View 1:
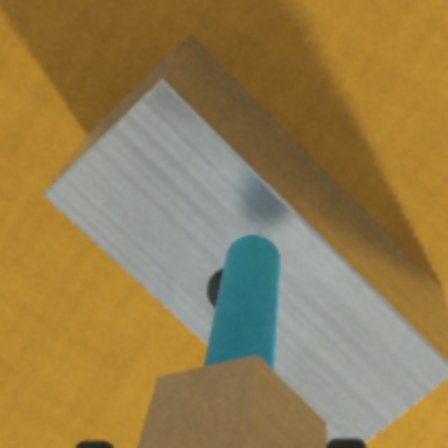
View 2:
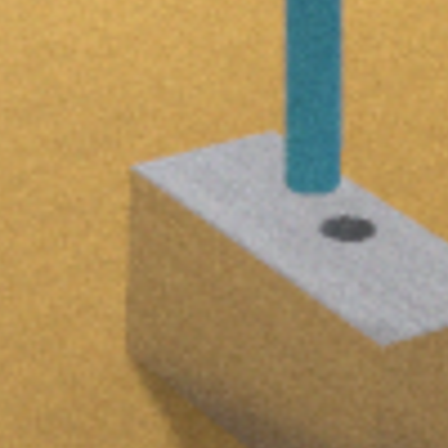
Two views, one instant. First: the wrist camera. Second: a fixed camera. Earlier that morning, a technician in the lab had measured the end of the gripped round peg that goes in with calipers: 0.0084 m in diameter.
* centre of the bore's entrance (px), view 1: [233, 291]
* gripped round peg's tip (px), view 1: [253, 261]
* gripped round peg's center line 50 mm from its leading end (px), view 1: [234, 401]
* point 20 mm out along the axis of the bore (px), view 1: [220, 346]
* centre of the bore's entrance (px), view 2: [348, 228]
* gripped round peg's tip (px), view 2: [312, 182]
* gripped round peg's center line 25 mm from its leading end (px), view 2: [313, 30]
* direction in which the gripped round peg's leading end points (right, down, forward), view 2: [0.07, 0.81, 0.58]
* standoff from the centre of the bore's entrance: 12.3 mm
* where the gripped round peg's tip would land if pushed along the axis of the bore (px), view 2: [308, 255]
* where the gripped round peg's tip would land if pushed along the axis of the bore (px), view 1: [259, 231]
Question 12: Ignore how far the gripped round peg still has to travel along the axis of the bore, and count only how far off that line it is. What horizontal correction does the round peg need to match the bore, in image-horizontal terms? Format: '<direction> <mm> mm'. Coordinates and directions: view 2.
right 5.8 mm
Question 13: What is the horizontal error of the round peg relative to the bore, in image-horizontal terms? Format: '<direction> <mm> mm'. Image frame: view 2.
left 5.8 mm
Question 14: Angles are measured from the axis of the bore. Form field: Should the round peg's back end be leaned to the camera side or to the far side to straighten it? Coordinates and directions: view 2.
The back end should be leaned 4° to the far side.
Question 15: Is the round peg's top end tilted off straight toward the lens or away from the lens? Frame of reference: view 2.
Toward the lens, 4 degrees.
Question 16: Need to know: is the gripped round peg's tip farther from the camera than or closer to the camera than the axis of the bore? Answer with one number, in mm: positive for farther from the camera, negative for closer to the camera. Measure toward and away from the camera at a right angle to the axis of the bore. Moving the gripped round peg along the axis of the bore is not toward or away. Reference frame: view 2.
-10.0
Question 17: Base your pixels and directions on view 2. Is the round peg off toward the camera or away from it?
toward
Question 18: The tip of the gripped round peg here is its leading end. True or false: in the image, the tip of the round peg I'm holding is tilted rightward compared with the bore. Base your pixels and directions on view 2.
True
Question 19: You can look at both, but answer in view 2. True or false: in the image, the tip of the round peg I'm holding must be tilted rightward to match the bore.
False
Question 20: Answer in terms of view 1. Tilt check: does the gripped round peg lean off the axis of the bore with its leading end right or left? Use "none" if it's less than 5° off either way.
none
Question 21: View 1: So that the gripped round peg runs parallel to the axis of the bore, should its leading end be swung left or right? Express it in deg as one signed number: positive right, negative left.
1
